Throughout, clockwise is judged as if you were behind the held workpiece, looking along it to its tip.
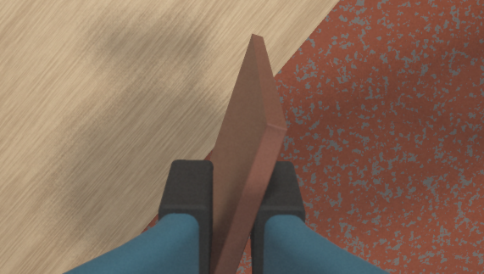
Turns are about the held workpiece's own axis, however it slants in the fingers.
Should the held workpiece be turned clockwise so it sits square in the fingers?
no
